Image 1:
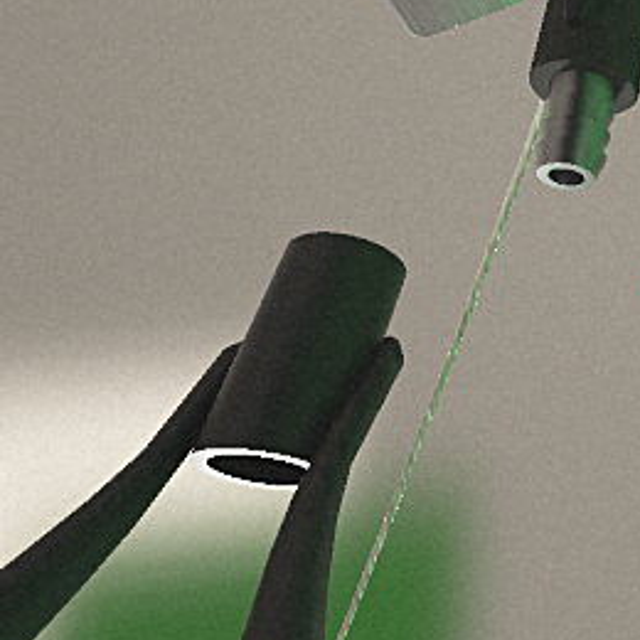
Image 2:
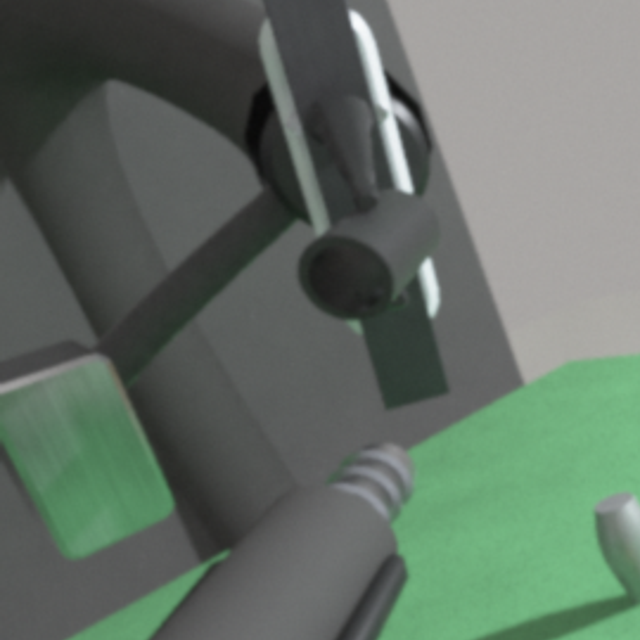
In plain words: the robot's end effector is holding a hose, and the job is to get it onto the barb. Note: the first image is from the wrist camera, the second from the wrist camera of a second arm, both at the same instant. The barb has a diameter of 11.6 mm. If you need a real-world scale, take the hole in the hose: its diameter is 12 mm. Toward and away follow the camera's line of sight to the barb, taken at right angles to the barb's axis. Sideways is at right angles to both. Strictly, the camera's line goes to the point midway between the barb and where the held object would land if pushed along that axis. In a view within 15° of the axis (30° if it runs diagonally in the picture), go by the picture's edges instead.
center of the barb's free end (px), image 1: (566, 177)
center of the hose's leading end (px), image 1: (348, 260)
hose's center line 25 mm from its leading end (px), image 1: (273, 445)
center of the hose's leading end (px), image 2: (345, 279)
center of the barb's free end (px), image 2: (387, 466)
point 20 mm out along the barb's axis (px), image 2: (436, 401)
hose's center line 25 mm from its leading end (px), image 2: (394, 232)
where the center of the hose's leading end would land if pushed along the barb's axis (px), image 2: (284, 328)
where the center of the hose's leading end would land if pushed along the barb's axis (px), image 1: (388, 144)
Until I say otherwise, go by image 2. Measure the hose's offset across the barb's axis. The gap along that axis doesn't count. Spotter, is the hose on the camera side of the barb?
Yes
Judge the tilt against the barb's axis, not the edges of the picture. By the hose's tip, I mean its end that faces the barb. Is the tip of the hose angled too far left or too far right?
Too far right
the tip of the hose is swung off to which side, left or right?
right
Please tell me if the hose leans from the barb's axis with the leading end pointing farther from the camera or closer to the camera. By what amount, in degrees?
closer, 5°
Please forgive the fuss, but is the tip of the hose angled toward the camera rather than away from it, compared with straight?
Yes
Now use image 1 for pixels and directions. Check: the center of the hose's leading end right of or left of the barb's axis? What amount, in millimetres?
left, 26.4 mm
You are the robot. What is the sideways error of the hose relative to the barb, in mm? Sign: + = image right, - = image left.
-26.4 mm
